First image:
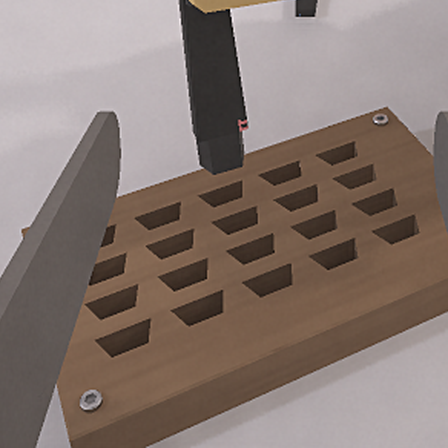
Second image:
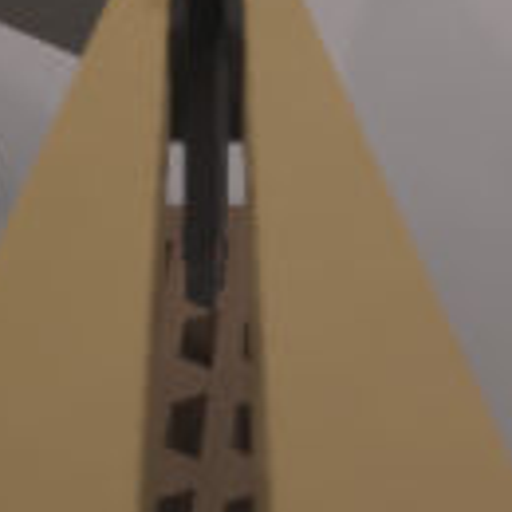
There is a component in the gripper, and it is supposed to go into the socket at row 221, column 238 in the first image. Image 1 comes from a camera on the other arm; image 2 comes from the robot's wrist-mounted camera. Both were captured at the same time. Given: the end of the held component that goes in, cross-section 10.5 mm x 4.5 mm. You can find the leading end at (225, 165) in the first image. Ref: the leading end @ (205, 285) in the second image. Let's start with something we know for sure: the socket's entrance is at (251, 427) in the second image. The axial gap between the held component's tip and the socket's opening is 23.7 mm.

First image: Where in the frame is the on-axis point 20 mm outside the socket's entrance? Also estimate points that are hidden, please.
(232, 158)
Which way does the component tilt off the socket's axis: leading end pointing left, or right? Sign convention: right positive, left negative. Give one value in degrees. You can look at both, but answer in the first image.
1
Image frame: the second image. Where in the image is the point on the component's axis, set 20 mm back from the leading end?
(205, 175)
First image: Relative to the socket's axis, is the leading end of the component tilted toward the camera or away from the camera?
toward
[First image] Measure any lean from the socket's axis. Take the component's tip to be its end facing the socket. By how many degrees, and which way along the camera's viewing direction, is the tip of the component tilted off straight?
5° toward the camera
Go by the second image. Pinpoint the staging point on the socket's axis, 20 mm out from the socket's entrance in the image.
(241, 324)
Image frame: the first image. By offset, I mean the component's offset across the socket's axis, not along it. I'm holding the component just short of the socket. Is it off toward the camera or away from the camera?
It's off toward the camera.
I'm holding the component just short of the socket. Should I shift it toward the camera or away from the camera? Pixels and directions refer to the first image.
I should shift it away from the camera.
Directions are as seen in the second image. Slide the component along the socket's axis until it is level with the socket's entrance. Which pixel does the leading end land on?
(218, 407)
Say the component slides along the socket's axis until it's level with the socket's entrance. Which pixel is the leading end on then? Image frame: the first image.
(233, 241)
